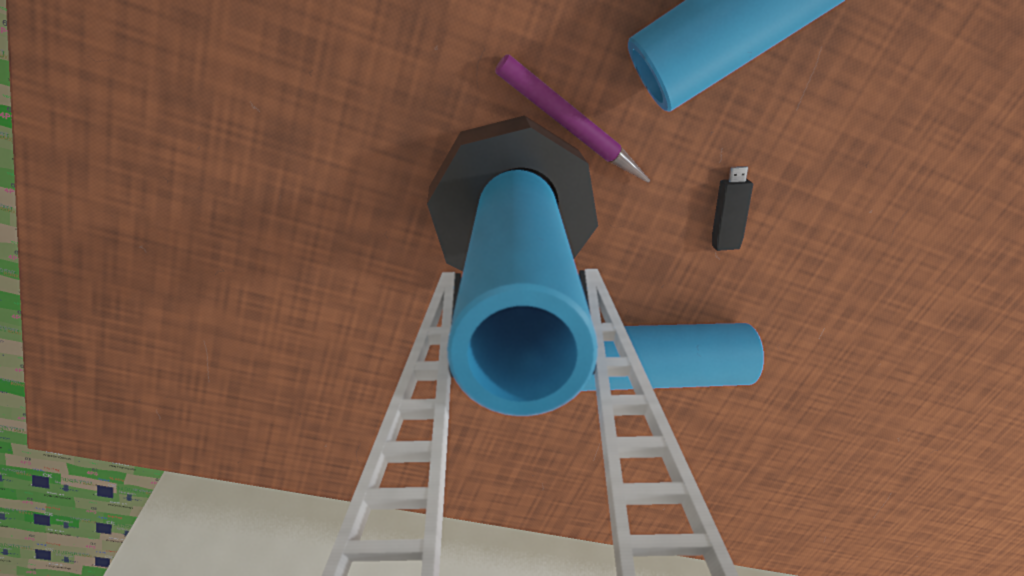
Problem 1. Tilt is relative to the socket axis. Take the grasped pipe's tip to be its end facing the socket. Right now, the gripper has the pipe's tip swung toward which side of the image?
Right

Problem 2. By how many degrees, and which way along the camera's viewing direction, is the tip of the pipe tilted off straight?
8° away from the camera

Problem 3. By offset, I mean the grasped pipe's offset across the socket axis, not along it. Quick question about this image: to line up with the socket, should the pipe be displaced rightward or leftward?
It should be displaced rightward.

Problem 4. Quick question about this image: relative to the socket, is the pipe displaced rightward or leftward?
It's displaced leftward.

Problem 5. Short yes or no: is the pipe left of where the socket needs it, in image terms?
Yes
